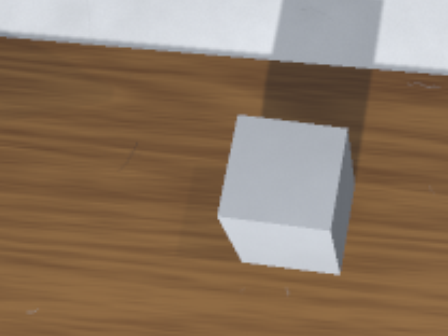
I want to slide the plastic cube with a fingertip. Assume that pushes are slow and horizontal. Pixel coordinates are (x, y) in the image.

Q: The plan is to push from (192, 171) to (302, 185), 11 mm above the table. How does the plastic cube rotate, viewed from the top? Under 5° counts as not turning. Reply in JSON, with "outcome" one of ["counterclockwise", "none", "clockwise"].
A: {"outcome": "clockwise"}
